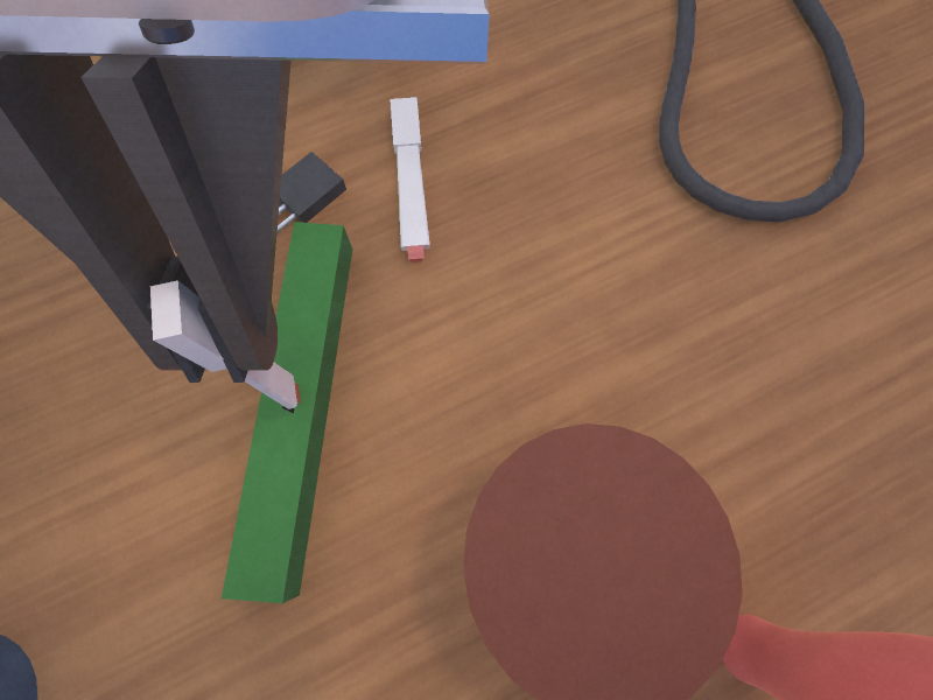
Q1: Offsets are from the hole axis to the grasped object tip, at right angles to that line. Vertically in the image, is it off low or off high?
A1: High

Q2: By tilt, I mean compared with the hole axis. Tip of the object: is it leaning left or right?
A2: Right.

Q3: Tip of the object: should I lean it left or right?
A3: Left.

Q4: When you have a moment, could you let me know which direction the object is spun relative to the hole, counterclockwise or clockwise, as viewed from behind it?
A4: Counterclockwise

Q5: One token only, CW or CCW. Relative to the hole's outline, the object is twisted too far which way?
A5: CCW

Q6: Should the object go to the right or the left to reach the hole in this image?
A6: The left
